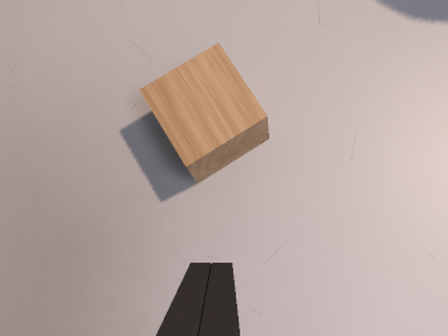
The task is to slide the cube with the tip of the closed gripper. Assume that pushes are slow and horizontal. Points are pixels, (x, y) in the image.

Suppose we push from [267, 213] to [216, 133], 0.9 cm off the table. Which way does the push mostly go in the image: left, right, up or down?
up

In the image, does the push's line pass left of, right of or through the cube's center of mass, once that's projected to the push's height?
Through it

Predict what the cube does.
It slides along with almost no turn.
